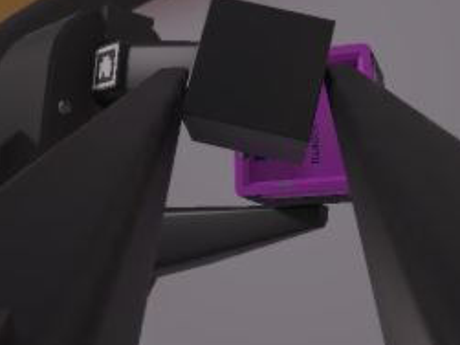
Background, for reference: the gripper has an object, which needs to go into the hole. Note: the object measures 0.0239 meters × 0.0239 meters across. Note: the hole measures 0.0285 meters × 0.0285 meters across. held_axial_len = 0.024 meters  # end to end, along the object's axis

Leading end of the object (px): (259, 100)
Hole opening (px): (302, 119)
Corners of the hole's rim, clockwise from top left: (246, 70), (357, 57), (364, 173), (248, 181)
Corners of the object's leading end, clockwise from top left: (220, 38), (324, 62), (301, 166), (192, 141)
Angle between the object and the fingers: 38°
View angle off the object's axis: 15°
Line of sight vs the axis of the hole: 19°
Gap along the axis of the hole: 19.8 mm
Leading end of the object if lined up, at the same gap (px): (280, 98)
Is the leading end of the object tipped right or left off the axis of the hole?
Left
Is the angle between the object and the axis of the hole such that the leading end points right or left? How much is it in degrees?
17° left
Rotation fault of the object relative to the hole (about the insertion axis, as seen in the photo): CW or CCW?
CW
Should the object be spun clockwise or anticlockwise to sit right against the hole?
anticlockwise
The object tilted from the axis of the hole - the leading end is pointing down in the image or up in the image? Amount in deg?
0°
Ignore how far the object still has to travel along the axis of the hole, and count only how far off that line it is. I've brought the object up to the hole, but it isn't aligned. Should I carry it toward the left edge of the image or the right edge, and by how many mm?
The right edge, 4.8 mm
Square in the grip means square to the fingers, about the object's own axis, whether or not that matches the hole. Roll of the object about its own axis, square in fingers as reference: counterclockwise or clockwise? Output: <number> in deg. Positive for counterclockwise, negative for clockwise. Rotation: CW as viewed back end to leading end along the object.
-14
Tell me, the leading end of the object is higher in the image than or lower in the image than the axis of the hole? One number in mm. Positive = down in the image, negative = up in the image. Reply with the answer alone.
0.2
